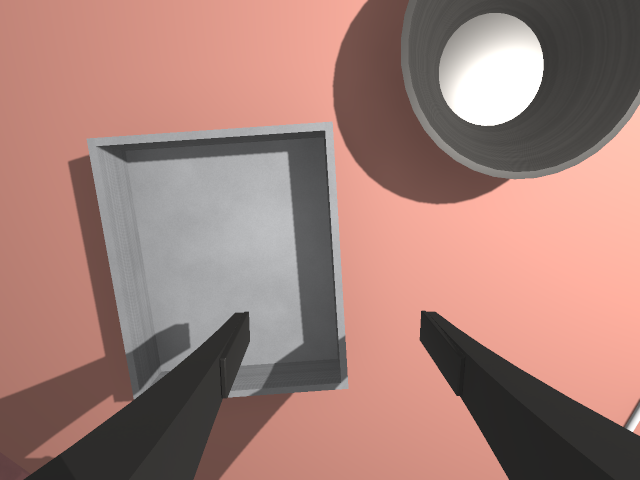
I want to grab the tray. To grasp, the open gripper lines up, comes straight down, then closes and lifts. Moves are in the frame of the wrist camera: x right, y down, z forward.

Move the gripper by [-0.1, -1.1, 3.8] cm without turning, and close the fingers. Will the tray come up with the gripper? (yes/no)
yes
